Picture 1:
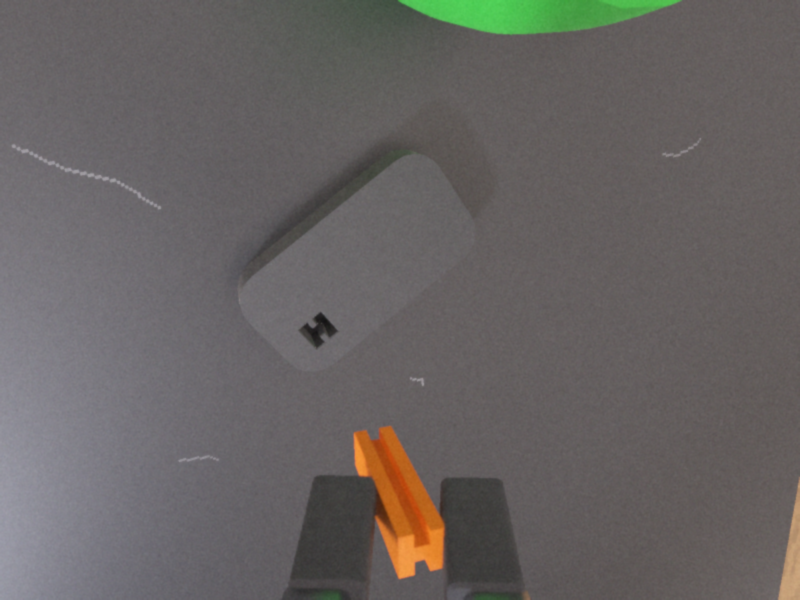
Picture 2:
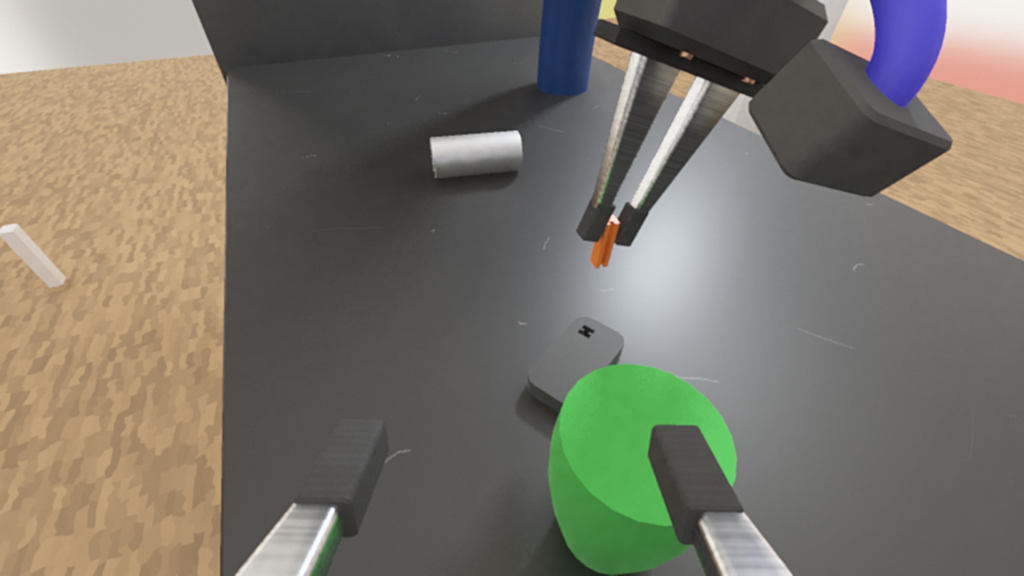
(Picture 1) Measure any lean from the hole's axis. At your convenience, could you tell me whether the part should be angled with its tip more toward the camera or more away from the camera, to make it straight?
Toward

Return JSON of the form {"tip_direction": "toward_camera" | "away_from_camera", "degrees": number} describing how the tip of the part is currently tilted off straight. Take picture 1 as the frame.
{"tip_direction": "away_from_camera", "degrees": 3}

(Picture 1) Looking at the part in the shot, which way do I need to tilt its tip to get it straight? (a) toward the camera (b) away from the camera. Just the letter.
a

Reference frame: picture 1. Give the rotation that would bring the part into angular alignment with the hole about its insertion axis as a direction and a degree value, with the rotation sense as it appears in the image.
anticlockwise 35 deg

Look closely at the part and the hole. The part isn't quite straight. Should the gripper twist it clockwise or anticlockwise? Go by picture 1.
anticlockwise

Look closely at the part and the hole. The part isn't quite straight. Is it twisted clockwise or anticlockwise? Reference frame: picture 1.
clockwise
